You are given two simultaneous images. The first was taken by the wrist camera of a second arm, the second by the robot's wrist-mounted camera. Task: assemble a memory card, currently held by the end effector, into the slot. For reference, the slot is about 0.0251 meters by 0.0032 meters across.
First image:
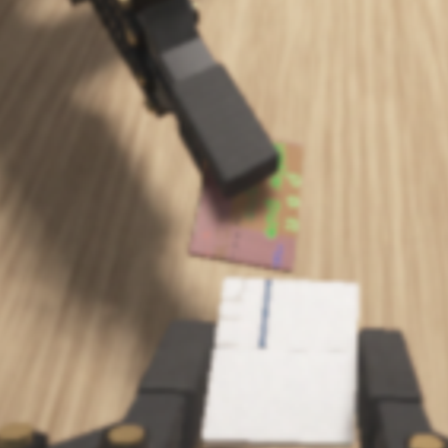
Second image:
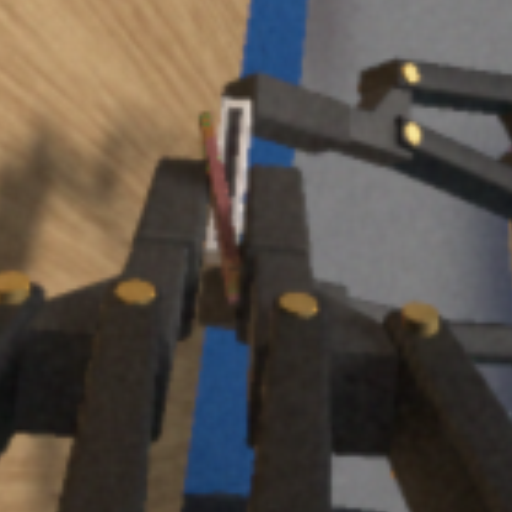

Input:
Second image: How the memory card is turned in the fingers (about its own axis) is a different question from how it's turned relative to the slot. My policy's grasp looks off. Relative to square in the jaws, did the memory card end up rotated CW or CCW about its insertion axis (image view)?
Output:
CCW

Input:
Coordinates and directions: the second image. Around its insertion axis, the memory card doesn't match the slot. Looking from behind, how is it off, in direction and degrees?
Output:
Counter-clockwise by 18.8°

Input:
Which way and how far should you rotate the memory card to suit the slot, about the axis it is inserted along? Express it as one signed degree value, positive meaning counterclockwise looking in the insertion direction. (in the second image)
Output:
-18.8°

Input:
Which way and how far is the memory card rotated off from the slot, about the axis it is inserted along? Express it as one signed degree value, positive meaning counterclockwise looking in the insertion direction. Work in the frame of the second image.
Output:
+18.8°

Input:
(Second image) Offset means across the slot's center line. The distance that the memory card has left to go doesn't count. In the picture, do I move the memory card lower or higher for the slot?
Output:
Move it higher in the picture.

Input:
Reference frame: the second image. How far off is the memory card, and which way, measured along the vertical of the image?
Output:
11.4 mm toward the bottom

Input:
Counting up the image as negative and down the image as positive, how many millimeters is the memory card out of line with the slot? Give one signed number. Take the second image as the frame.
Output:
+11.4 mm
